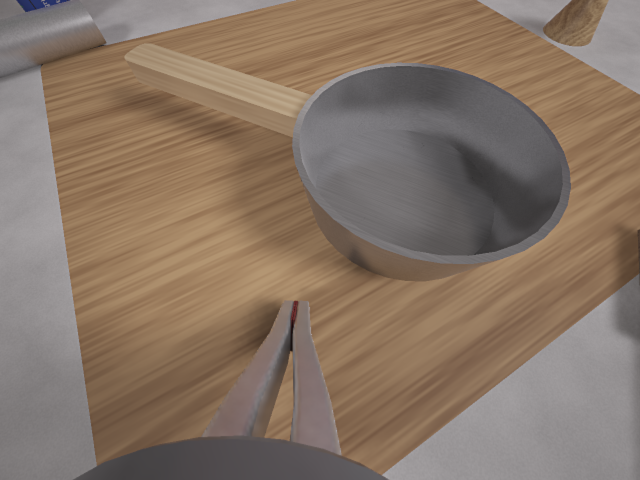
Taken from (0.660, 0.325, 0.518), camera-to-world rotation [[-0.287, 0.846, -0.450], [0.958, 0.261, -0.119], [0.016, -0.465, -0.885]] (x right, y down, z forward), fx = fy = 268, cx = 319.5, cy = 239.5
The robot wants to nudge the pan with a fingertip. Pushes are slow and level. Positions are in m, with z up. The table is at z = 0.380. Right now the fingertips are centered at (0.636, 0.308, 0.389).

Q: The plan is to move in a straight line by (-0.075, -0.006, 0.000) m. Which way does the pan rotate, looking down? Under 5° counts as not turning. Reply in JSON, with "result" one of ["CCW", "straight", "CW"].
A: {"result": "CW"}

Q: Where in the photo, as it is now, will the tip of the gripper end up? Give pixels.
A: (327, 191)

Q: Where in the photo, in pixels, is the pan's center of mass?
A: (392, 171)

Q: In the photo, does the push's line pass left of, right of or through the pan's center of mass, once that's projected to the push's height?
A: Left of it

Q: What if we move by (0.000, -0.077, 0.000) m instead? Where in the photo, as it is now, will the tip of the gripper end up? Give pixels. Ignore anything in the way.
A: (153, 271)
